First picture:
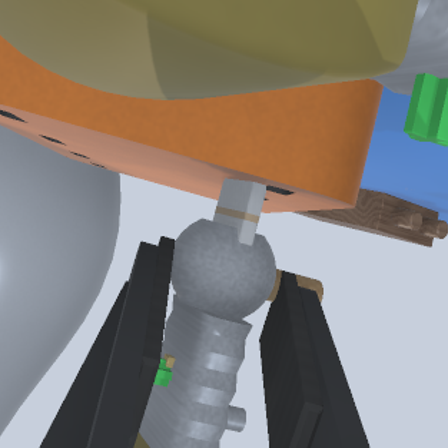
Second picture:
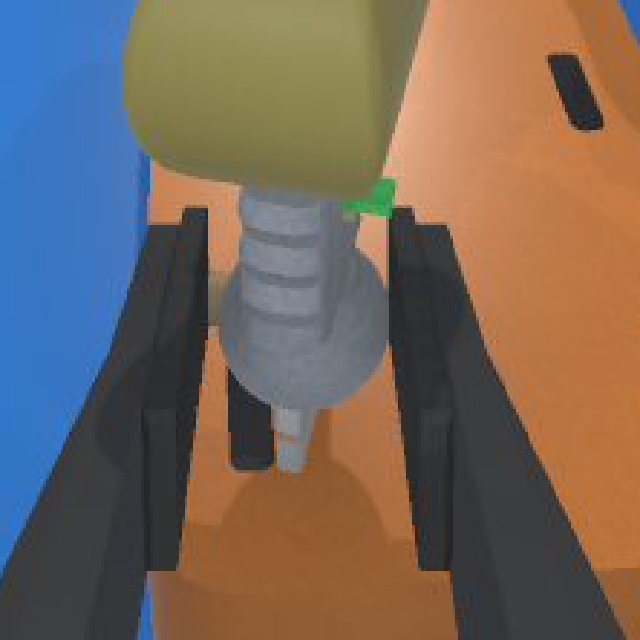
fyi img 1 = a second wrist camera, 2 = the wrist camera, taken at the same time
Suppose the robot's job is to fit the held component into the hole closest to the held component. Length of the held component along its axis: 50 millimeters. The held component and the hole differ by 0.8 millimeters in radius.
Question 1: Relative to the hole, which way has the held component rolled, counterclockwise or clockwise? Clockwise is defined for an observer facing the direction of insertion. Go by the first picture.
clockwise

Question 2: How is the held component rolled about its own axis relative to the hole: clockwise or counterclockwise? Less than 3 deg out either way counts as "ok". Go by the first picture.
clockwise

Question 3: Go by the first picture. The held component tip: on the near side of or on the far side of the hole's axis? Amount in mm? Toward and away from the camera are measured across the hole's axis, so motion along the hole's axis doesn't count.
near side, 2.0 mm

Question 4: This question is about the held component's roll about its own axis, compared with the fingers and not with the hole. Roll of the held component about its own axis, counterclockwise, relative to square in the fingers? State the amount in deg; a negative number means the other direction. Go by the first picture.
-13.2

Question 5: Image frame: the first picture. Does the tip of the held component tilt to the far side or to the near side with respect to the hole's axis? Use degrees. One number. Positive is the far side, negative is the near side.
0.0

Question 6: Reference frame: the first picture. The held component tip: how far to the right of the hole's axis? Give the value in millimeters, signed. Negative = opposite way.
-4.3

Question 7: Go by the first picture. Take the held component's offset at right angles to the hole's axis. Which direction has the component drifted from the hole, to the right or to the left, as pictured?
It has drifted to the left.
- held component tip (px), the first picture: (244, 181)
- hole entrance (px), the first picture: (277, 190)
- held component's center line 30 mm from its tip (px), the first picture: (179, 427)
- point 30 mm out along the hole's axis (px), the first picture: (215, 433)
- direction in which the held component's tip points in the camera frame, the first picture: [0.27, -0.94, 0.20]
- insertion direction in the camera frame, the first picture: [0.27, -0.94, 0.20]
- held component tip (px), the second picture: (304, 414)
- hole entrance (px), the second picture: (249, 402)
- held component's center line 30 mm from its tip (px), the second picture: (303, 122)
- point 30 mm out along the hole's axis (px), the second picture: (240, 112)
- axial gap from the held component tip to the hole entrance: 0.2 mm
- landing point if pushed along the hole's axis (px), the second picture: (304, 415)
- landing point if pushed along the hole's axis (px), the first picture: (245, 180)

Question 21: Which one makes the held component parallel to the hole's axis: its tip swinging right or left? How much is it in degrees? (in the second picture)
0.0 deg

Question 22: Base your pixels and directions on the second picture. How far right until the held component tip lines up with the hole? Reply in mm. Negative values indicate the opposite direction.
-4.5

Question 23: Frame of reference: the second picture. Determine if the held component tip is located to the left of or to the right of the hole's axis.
right

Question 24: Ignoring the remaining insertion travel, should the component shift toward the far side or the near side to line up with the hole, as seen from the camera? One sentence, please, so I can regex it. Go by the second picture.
It should shift toward the far side.
